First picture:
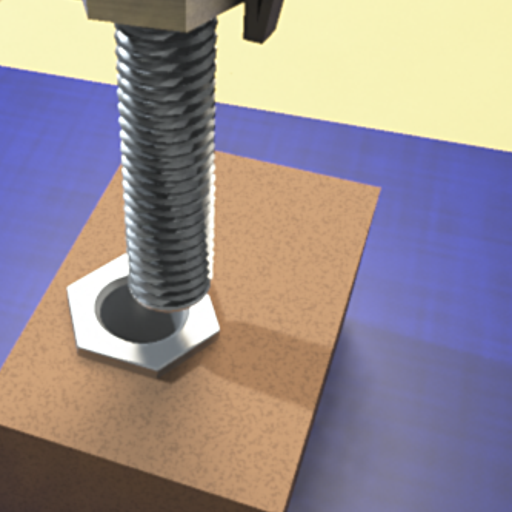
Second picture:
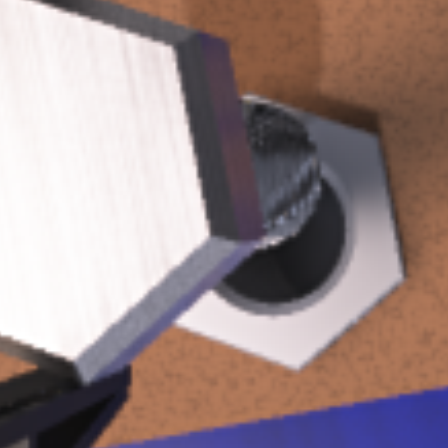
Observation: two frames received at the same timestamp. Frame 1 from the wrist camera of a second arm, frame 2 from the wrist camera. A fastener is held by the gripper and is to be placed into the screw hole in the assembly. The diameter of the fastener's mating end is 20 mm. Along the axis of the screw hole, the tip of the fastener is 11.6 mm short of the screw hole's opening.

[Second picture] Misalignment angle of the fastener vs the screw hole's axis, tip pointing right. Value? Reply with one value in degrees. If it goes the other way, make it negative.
-0.4
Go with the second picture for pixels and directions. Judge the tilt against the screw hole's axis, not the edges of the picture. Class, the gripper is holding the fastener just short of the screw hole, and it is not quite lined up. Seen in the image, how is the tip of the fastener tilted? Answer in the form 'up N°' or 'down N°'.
up 3.9°
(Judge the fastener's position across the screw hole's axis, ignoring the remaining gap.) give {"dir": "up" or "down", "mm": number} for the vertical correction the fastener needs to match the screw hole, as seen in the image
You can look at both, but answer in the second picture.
{"dir": "down", "mm": 7.2}
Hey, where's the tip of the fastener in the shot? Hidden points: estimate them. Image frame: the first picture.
(169, 284)
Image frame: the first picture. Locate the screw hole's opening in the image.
(141, 307)
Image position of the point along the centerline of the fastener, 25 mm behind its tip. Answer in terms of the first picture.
(168, 202)
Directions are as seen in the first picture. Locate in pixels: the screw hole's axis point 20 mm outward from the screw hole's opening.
(144, 248)
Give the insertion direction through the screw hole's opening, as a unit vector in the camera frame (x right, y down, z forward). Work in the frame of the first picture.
[0.03, 0.67, 0.74]
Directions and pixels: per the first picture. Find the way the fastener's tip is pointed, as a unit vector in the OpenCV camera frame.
[0.09, 0.69, 0.72]
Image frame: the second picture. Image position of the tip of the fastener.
(253, 174)
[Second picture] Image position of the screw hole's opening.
(271, 230)
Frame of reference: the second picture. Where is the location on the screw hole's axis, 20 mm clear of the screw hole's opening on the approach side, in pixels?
(241, 224)
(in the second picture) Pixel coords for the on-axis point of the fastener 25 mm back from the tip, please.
(211, 174)
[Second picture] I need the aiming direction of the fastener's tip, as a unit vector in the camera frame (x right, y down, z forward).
[0.20, 0.00, 0.98]
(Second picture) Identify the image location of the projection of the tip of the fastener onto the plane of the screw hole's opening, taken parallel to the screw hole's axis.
(270, 179)
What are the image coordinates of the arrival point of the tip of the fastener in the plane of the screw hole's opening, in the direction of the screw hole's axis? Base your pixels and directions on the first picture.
(167, 318)
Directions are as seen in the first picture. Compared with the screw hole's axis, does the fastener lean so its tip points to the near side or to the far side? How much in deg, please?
1.5 degrees to the near side
